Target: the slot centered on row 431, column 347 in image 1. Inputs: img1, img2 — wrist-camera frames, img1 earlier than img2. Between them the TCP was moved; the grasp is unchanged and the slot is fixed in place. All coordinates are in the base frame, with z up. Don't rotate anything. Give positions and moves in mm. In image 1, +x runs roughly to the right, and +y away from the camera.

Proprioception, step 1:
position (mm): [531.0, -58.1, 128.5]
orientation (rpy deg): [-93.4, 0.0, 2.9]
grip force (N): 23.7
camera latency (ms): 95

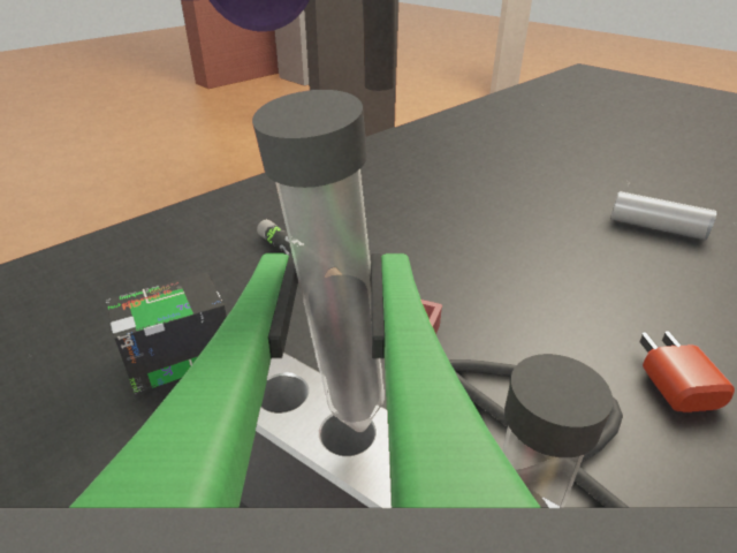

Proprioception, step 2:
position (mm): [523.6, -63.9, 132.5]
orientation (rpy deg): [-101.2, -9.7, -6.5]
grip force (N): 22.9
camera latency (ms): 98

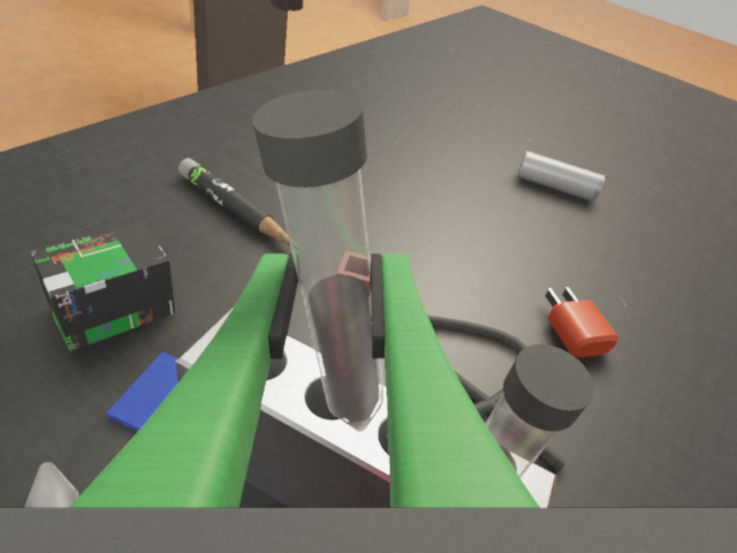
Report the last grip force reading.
22.9 N

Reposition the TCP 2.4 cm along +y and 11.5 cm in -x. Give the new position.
[408.6, -39.9, 132.5]
